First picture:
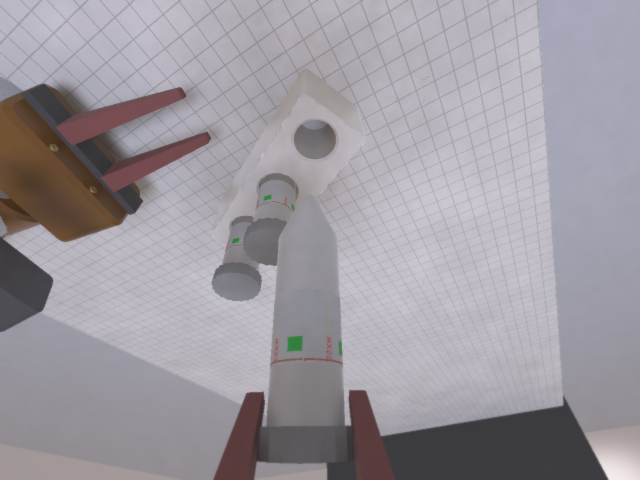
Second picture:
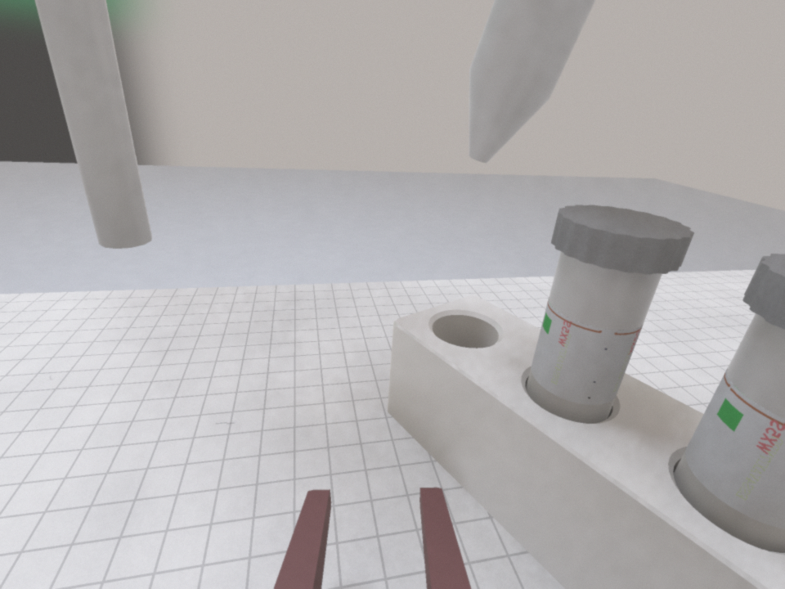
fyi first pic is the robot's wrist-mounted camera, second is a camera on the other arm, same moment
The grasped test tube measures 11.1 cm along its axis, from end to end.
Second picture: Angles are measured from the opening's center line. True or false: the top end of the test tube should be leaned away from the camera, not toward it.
True
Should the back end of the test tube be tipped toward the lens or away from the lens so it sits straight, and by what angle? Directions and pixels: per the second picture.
Away from the lens, 2°
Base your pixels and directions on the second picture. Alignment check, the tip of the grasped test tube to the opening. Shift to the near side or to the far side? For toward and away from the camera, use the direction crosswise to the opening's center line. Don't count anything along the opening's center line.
Far side
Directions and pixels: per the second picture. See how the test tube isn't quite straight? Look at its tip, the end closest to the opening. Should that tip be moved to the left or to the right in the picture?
Right
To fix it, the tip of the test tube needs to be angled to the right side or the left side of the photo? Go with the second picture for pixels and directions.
It needs to be angled to the right side.
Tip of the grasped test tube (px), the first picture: [308, 198]
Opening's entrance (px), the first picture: [315, 141]
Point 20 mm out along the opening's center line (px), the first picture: [315, 156]
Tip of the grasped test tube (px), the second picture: [477, 159]
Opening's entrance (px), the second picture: [465, 327]
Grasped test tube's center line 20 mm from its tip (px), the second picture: [502, 101]
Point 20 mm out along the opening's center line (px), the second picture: [472, 286]
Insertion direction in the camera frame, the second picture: [-0.06, 0.90, 0.44]
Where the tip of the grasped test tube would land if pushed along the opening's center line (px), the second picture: [453, 329]
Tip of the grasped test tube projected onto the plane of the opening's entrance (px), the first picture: [309, 135]
